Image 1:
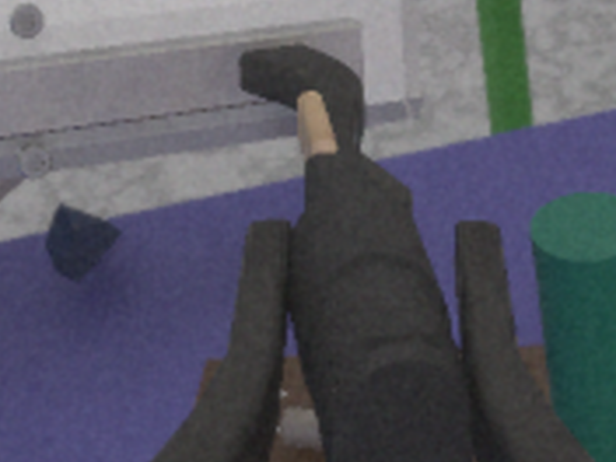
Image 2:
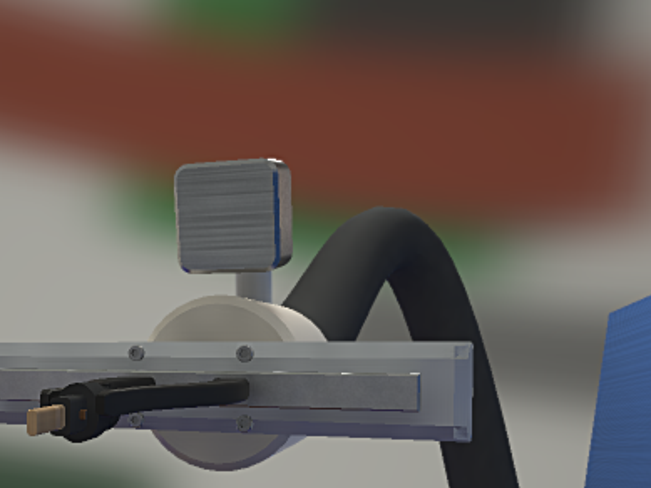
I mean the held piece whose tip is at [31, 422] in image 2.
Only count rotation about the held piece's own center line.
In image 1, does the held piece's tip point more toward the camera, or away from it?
Away
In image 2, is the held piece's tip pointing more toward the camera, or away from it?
Toward
